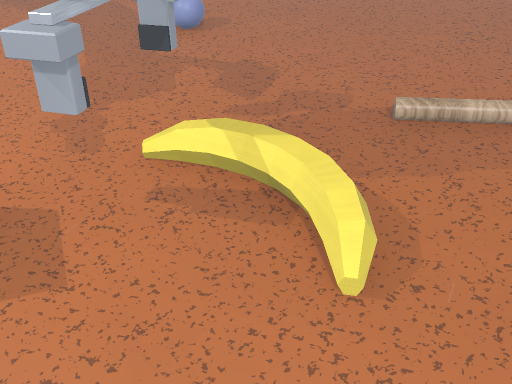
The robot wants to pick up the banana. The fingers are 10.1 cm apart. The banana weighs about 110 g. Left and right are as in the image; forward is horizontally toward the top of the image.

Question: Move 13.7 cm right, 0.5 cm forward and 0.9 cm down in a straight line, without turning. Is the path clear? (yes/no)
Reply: yes
